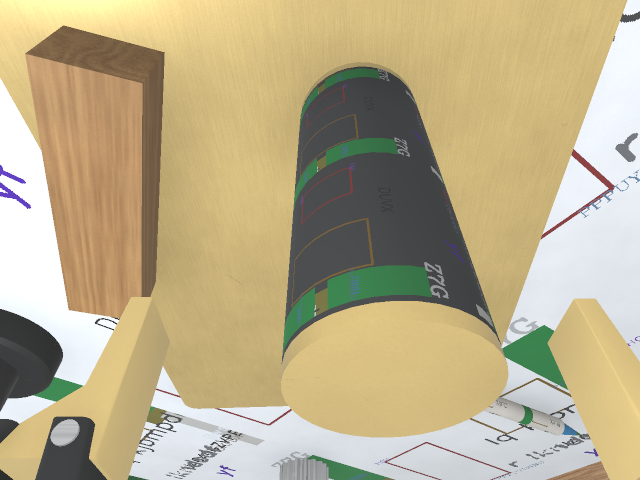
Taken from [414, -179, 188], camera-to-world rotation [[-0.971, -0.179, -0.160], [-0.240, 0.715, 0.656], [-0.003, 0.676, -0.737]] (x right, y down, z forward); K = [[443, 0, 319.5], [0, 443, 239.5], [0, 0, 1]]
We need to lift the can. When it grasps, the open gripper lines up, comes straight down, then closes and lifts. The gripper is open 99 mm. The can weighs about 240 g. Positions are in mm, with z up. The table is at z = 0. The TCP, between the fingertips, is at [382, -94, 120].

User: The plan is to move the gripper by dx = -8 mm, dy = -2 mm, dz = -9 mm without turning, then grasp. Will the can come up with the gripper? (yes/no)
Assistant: yes

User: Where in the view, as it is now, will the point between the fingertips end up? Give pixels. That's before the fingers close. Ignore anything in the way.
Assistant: [389, 291]

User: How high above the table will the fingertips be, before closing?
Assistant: 111 mm

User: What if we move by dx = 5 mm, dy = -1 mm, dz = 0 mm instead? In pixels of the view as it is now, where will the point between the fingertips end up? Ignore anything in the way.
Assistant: [341, 315]

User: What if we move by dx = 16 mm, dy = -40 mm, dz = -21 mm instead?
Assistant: [338, 123]
